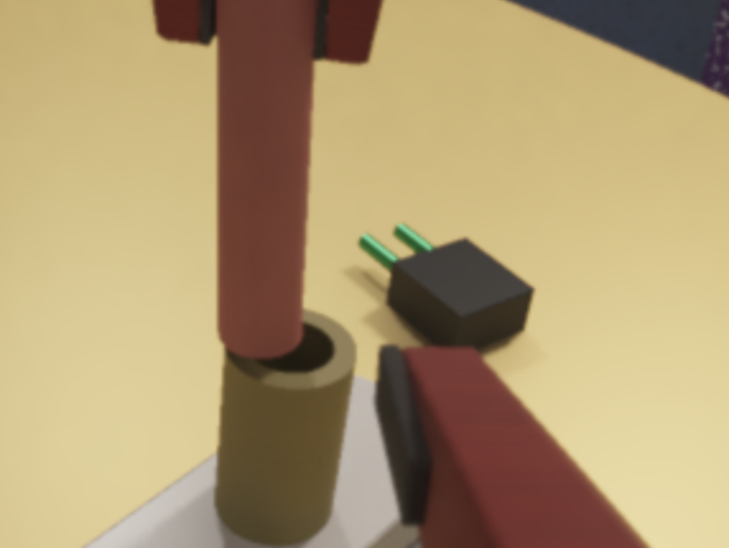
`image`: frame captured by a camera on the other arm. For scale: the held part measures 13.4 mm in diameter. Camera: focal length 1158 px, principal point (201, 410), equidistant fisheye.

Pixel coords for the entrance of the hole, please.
(290, 345)

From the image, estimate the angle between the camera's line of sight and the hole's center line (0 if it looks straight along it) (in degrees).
53 degrees

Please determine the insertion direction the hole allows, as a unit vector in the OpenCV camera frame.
[-0.04, 0.75, 0.66]

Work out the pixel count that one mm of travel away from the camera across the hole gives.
3.8

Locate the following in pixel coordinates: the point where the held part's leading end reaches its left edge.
(217, 330)

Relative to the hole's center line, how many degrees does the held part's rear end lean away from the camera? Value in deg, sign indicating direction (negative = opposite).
0

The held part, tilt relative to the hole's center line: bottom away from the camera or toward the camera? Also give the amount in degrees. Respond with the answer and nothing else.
0 degrees

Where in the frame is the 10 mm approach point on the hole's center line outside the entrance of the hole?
(296, 294)

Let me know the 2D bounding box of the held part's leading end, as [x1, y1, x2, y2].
[217, 308, 301, 358]

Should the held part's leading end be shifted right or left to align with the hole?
right

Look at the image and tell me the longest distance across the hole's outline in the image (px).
89 px

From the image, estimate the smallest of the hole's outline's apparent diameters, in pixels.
54 px

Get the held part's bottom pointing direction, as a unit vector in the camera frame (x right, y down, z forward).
[0.01, 0.76, 0.65]

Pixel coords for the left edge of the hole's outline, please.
(246, 341)

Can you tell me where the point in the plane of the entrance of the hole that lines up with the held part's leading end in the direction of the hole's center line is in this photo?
(258, 341)

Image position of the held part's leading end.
(259, 332)

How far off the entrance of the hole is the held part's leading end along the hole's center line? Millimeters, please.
2 mm
